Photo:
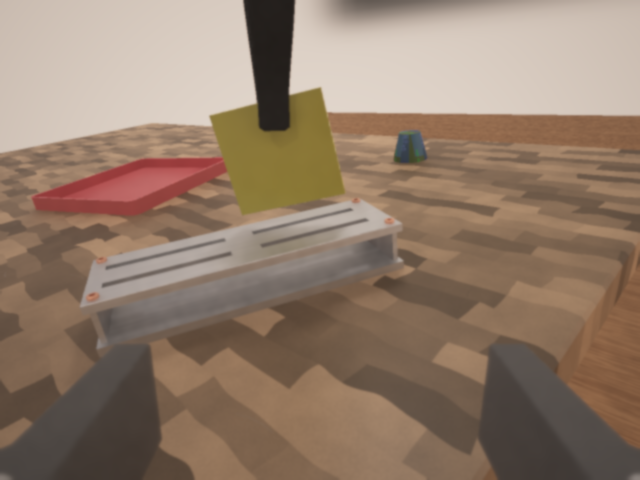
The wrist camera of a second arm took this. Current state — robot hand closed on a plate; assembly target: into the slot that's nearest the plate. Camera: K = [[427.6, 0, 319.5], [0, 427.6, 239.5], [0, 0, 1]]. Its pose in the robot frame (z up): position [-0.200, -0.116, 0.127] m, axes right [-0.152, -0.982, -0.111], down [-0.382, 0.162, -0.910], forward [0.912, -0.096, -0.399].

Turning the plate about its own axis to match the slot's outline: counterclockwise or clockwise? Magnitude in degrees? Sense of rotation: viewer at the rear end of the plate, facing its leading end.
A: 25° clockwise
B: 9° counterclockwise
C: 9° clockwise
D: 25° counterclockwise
D

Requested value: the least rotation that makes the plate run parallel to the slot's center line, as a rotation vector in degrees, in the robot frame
[7, -2, 0]

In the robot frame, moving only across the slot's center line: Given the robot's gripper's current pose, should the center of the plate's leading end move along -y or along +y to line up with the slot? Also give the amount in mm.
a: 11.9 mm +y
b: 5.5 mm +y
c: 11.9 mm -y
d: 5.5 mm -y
d

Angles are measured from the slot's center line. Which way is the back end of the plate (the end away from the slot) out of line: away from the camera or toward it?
Away from the camera

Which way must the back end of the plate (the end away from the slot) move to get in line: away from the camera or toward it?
Toward it

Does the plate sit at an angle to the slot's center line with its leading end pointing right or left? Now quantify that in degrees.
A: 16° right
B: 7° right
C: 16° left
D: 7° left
B

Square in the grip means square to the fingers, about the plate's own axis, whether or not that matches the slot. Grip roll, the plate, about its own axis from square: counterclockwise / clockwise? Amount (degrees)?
16° clockwise

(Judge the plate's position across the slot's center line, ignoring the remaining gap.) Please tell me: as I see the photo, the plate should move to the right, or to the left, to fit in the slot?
To the right

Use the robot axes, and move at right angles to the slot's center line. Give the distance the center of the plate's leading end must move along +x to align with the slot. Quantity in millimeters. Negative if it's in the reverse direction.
2.2

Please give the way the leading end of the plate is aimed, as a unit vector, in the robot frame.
[-0.04, -0.12, -0.99]

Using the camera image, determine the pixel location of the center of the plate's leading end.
[293, 203]

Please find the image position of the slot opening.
[304, 220]

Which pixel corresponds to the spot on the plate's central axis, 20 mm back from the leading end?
[284, 173]

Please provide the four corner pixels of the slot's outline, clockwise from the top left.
[251, 231], [350, 207], [354, 210], [253, 234]

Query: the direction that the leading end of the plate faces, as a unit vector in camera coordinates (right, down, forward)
[0.24, 0.90, 0.38]

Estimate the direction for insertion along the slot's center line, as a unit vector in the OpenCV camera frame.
[0.11, 0.91, 0.40]
